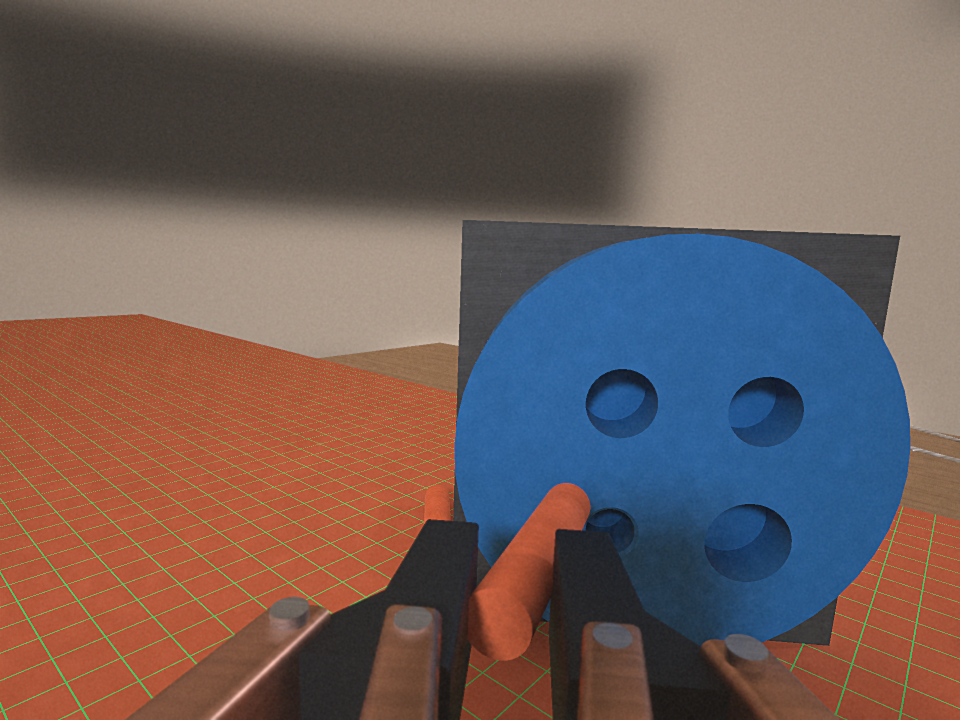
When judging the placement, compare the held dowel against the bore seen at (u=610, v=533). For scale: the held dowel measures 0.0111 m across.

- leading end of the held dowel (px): [567, 505]
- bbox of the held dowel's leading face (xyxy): [545, 483, 590, 527]
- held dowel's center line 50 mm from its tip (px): [510, 600]
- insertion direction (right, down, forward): [0.08, -0.19, 0.98]
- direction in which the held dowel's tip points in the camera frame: [0.32, -0.08, 0.94]
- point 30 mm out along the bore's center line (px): [629, 600]
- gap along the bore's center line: 1.00 cm
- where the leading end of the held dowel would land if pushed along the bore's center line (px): [565, 488]
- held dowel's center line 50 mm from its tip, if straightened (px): [586, 639]

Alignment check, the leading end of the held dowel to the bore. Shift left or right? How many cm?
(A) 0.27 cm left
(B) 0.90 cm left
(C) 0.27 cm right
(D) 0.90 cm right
D

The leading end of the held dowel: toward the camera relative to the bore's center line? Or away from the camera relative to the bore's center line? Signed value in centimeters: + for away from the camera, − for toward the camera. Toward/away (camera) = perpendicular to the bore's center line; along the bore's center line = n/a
-1.46

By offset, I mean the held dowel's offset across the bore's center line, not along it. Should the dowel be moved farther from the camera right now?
Yes

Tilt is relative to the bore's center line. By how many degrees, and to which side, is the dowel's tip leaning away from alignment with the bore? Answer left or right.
12 degrees, right

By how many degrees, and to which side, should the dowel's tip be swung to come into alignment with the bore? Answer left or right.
12 degrees, left

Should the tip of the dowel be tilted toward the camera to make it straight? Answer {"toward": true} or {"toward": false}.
{"toward": true}
